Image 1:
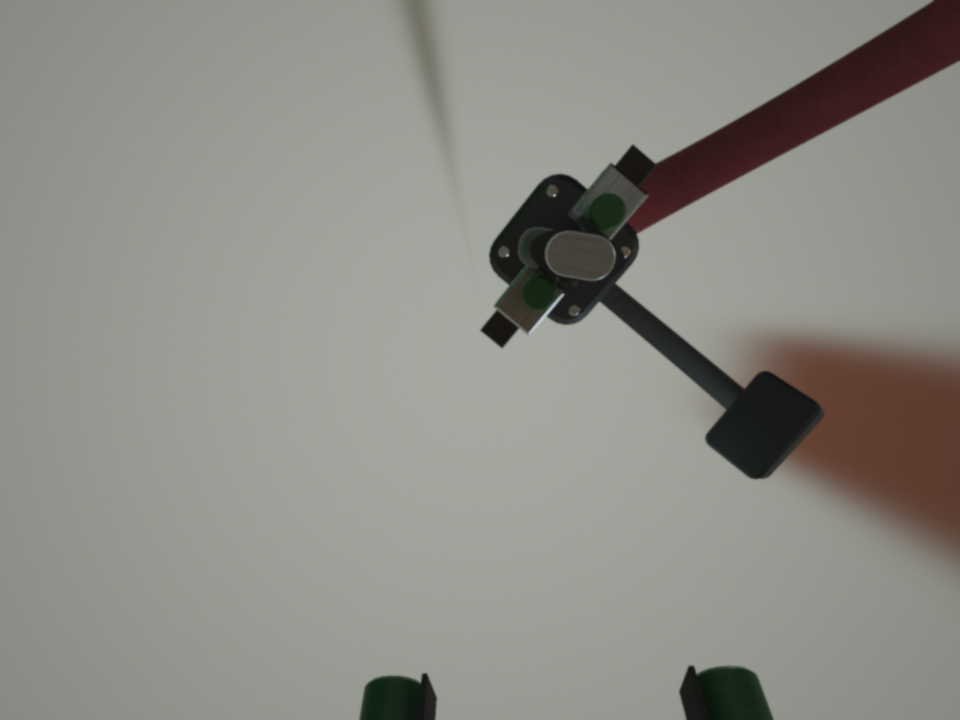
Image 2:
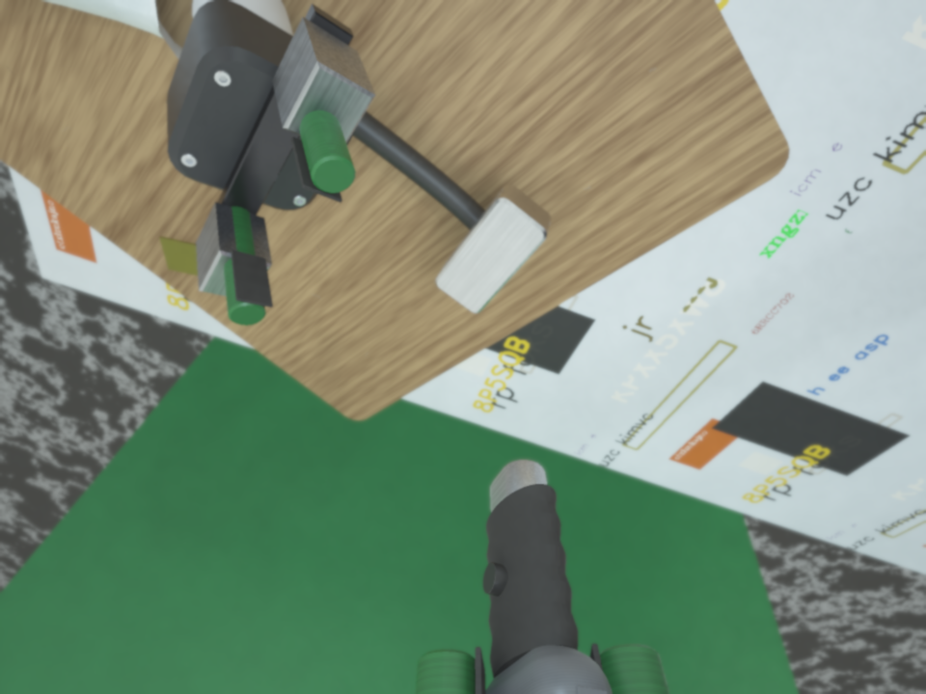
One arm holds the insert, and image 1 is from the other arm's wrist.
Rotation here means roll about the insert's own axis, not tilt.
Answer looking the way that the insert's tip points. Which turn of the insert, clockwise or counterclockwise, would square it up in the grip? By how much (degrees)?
Counterclockwise, 29.5 deg
